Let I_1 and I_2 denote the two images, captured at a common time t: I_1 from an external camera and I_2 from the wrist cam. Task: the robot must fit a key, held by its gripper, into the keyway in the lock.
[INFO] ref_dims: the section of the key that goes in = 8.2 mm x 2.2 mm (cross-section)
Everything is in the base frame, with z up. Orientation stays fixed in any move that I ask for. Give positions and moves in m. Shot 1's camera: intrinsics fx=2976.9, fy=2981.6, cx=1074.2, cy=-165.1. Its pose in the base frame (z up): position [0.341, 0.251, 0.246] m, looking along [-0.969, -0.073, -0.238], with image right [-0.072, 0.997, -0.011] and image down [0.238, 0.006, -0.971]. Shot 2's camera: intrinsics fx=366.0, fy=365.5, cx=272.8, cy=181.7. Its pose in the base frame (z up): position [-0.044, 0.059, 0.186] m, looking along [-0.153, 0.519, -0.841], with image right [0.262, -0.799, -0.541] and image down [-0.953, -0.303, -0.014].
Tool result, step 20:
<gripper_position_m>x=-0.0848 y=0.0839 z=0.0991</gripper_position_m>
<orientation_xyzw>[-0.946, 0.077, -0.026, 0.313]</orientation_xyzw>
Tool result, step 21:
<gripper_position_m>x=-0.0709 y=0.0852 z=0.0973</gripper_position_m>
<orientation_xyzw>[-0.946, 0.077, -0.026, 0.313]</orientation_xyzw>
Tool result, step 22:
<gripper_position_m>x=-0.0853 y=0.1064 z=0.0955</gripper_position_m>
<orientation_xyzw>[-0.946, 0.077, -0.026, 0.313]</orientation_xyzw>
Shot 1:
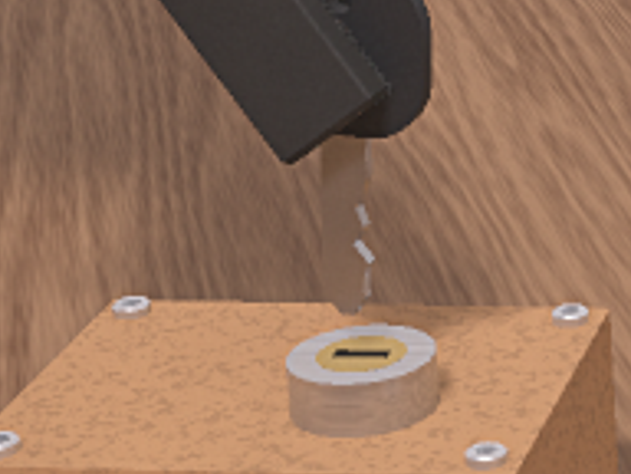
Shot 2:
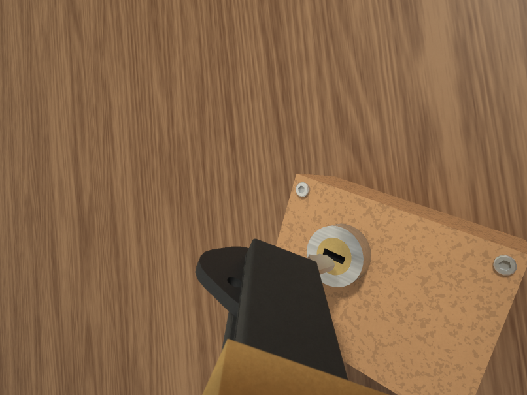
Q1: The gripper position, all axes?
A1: x=-0.0853 y=0.1064 z=0.0955
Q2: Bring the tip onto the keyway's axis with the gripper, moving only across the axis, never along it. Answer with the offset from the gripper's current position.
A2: x=-0.0003 y=0.0011 z=0.0000
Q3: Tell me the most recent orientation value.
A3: [-0.946, 0.077, -0.026, 0.313]
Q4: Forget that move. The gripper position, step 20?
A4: x=-0.0848 y=0.0839 z=0.0991
